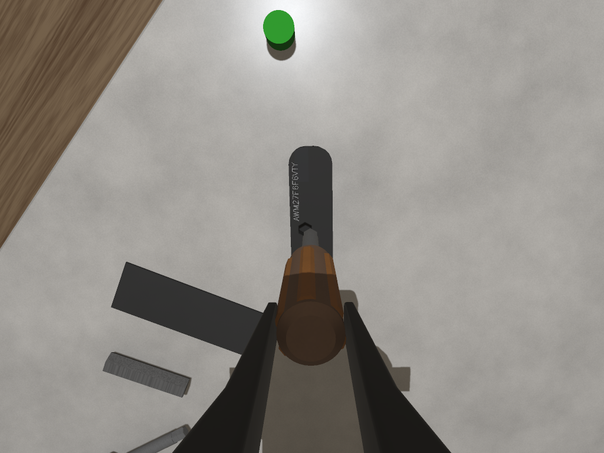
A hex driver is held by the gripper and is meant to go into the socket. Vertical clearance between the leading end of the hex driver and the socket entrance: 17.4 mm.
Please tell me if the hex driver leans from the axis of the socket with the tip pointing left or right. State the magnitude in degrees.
right, 1°

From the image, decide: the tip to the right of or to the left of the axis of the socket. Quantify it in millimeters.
right, 3 mm

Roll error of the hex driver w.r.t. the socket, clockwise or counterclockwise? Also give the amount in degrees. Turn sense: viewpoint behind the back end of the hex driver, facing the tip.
clockwise, 1°

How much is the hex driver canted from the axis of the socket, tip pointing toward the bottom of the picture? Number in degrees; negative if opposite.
1
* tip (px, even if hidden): (310, 235)
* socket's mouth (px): (305, 229)
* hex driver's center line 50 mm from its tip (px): (310, 257)
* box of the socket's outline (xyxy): [298, 222, 311, 236]
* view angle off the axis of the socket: 12°
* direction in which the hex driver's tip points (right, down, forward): [0.01, -0.20, 0.98]
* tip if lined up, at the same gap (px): (305, 235)
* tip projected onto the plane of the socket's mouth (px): (309, 229)
